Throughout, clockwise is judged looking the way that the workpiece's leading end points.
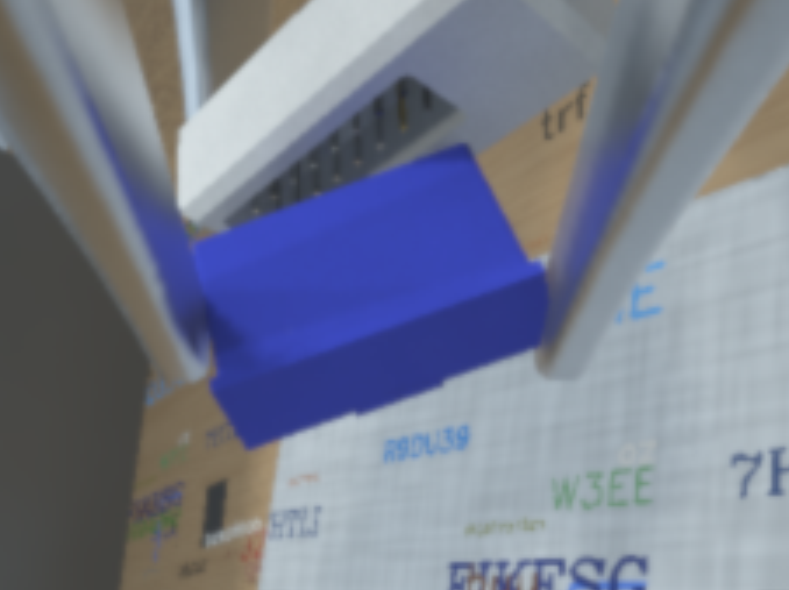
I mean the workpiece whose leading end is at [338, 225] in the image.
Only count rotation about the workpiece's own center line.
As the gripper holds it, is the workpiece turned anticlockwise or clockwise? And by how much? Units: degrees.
anticlockwise, 14°

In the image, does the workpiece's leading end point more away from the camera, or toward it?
away
